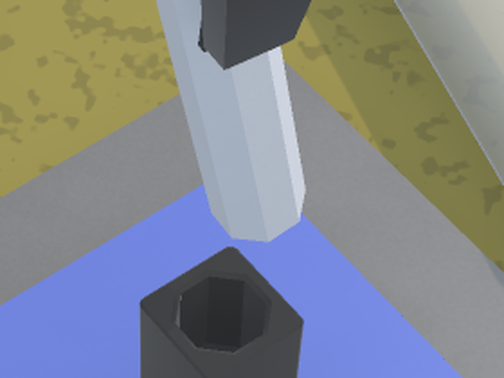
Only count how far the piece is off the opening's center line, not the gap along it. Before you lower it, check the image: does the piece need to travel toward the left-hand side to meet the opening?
Yes
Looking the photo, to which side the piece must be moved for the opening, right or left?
Left
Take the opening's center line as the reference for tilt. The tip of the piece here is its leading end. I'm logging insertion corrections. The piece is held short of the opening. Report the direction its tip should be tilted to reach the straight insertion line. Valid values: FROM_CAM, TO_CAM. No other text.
TO_CAM
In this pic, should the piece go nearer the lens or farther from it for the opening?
Nearer
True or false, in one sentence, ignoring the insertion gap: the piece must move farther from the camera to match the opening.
False, it must not move farther from the camera.
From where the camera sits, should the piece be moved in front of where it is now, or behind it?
in front
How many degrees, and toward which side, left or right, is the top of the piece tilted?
8 degrees, left
